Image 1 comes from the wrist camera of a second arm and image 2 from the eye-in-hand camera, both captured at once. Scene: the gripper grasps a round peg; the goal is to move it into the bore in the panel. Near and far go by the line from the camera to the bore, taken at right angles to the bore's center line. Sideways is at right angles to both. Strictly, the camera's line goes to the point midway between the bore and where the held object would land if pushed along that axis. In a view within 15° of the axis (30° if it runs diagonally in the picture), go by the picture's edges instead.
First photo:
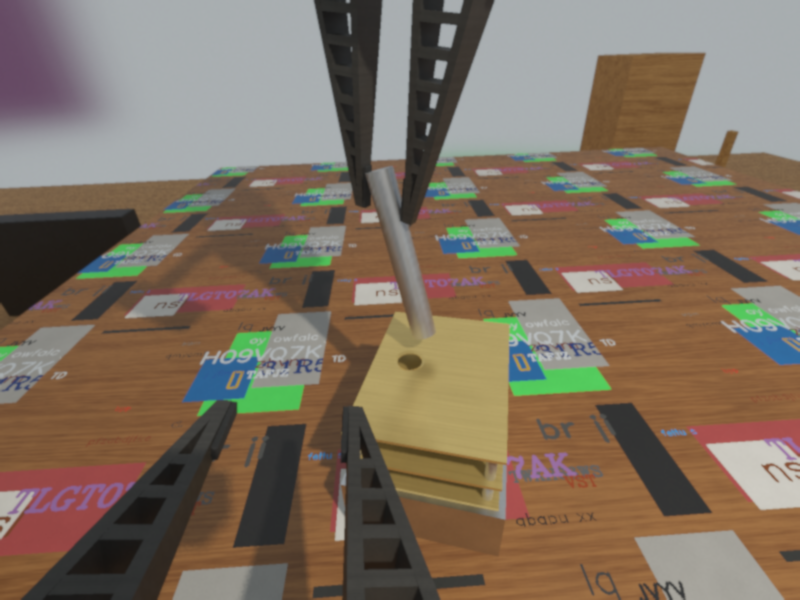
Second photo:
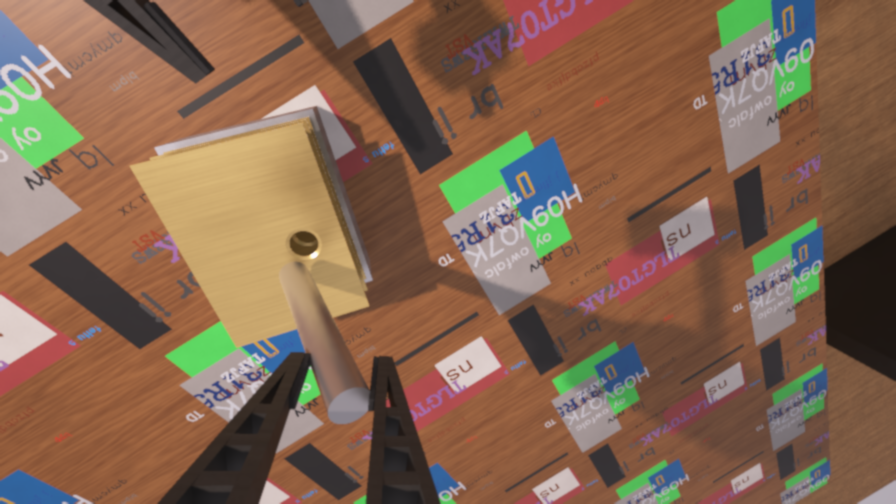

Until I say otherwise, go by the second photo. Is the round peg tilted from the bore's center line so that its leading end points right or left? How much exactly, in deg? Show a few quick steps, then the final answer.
Leading end at (294, 274)
50 mm back along its center line: (319, 333)
If it were straight, that would be at (277, 336)
The difference has a component of 40.0 px right
At about 2.87 px/mm, that's 40.0 / 2.87 = 13.9 mm
Its rear end leans asin(13.9 / 50) = 16° that way, so its leading end points left
Answer: left, 16 degrees
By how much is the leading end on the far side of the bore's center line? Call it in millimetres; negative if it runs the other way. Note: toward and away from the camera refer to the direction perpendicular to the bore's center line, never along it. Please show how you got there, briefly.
The second photo: leading end at (294, 274), bore at (303, 244)
The first photo: leading end at (424, 333), bore at (409, 360)
Let g be the gap along the axis, d the offset away from the second photo's camera, and s the offset to the right in the second photo
s ≈ -0.8 mm
In the second photo it looks 14.9 mm out along the axis: 0.39 g + 0.92 d = 14.9
In the first photo it looks 14.5 mm out along the axis: 0.76 g + 0.45 d + 0.47 s = 14.5
Solving: g = 13.3 mm, d = 10.5 mm
Answer: +10.5
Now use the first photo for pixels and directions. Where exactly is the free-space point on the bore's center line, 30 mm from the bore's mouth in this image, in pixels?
(408, 315)
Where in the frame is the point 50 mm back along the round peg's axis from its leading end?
(400, 247)
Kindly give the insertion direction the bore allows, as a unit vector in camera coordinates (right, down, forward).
[0.03, 0.85, 0.52]
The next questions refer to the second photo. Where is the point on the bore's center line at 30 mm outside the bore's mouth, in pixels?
(297, 270)
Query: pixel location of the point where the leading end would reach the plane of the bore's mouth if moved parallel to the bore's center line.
(297, 262)
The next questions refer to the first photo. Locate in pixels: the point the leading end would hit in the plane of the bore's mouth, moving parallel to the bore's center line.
(424, 352)
